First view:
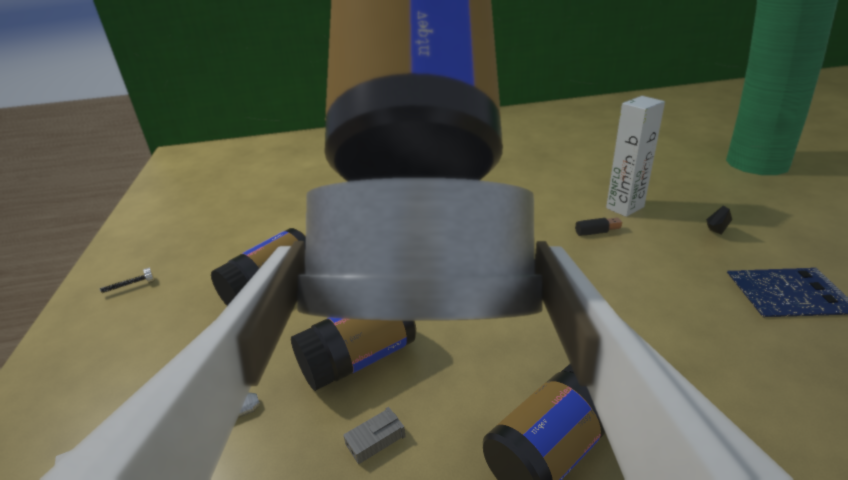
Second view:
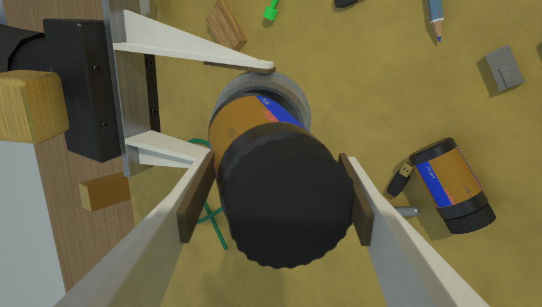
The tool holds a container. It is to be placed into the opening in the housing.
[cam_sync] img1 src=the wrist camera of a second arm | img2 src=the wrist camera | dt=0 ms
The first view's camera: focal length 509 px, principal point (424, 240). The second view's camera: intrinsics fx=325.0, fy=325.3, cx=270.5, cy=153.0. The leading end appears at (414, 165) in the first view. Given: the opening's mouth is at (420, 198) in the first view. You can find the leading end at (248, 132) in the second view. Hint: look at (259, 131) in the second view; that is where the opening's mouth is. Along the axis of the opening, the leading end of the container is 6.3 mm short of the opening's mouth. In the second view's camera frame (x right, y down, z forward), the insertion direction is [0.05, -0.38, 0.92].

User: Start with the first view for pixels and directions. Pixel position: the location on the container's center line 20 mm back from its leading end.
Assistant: (412, 85)
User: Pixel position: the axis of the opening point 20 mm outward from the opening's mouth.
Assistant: (420, 108)
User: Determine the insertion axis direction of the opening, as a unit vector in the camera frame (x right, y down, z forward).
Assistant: [0.00, 1.00, -0.06]
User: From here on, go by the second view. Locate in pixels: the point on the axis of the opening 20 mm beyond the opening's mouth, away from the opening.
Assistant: (255, 146)
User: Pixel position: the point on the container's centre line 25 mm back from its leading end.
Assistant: (260, 152)
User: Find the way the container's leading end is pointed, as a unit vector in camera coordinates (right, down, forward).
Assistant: [-0.24, -0.37, 0.90]
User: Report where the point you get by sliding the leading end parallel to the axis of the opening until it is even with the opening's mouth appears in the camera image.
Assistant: (250, 127)
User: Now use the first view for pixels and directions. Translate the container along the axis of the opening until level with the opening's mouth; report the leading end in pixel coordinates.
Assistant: (414, 195)
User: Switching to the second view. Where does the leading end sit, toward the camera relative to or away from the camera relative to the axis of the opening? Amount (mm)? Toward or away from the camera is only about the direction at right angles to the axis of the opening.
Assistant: 0.2 mm toward
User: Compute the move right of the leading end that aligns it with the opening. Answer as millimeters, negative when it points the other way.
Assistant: 4.7
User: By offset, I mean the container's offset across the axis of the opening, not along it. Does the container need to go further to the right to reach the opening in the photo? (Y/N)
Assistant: Y
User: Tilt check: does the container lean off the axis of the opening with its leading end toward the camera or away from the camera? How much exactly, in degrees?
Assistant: 5 deg away
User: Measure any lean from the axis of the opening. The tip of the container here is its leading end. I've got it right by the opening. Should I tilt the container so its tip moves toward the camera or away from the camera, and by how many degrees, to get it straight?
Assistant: Tip toward the camera, 5°
